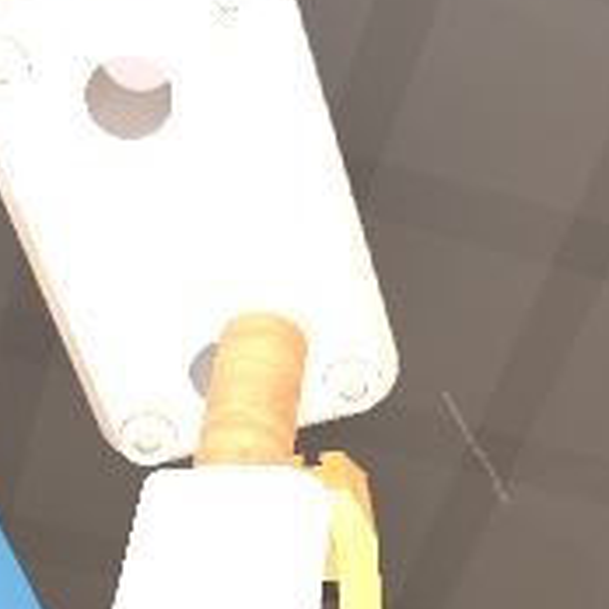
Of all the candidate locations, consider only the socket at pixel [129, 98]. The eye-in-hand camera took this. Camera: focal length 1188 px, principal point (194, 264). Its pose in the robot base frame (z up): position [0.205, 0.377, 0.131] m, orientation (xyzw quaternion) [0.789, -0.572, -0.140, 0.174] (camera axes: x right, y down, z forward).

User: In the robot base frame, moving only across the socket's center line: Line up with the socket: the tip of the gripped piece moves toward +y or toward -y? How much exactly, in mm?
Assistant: 17.1 mm +y
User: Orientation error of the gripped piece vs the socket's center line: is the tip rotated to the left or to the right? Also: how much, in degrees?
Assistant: 8° right
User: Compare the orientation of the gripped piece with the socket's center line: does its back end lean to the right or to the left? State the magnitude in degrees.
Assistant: 8° left
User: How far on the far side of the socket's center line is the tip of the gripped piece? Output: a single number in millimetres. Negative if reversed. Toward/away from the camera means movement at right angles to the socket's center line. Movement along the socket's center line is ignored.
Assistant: 14.4
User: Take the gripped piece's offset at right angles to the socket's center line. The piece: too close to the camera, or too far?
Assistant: Too far
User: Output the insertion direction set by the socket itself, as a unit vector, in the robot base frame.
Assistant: [0.00, 0.00, -1.00]
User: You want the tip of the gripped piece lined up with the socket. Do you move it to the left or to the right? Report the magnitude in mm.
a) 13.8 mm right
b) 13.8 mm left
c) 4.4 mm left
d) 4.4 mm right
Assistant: b
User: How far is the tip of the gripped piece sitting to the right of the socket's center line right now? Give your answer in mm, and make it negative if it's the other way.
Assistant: 13.8
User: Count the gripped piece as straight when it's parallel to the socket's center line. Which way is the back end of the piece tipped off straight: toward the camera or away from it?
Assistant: The back end is tipped away from the camera.
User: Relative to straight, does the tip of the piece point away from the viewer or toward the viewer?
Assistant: toward
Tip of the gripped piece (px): (264, 338)
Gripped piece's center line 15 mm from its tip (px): (238, 483)
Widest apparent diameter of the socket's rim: 90 px
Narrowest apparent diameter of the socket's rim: 85 px
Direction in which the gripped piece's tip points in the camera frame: [0.18, -0.72, 0.67]
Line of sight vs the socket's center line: 18°
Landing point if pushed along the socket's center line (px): (258, 240)
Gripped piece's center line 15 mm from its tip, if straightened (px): (271, 435)
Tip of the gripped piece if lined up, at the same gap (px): (111, 175)
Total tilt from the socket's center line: 23°
